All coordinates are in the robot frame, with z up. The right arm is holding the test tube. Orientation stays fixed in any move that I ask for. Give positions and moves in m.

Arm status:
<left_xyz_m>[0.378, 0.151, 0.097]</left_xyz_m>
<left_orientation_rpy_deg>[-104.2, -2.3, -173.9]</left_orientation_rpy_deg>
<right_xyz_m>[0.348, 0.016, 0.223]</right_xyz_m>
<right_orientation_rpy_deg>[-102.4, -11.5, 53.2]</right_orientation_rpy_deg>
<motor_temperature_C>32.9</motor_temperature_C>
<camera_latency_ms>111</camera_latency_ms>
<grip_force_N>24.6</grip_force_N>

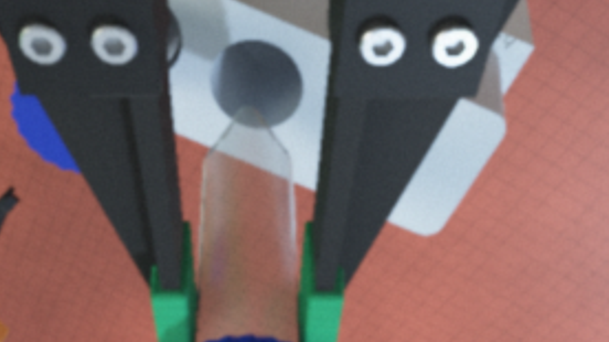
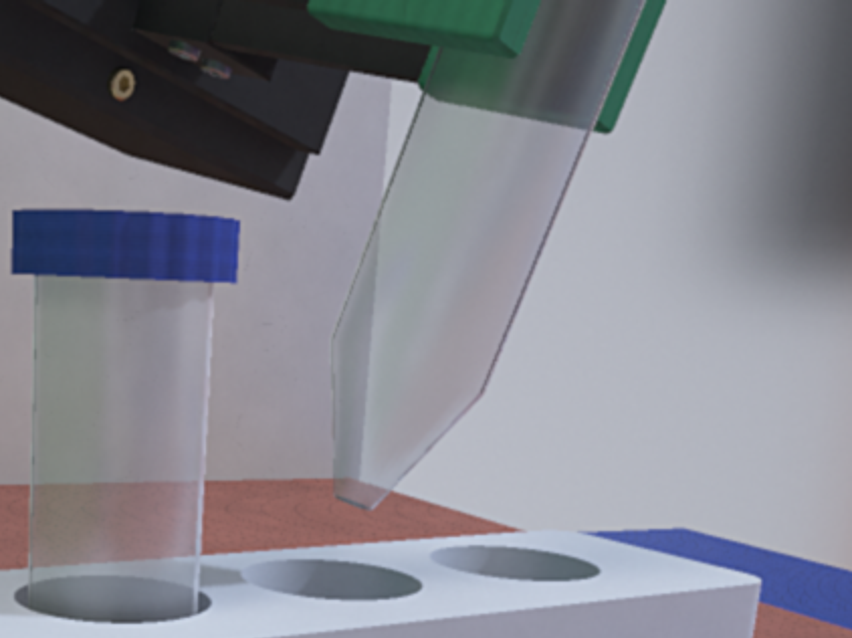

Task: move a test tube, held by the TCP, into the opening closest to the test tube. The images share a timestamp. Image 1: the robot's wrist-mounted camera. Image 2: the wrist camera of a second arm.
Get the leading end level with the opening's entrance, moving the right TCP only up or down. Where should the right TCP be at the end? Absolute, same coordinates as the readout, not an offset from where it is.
[0.348, 0.016, 0.213]
